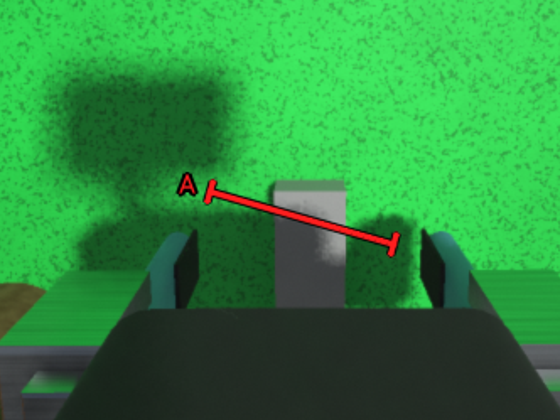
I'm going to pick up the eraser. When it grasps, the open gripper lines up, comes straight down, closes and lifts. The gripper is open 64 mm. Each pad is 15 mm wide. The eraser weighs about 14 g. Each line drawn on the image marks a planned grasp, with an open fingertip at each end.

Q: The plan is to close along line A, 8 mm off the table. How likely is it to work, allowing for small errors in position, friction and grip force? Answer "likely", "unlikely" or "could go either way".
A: likely
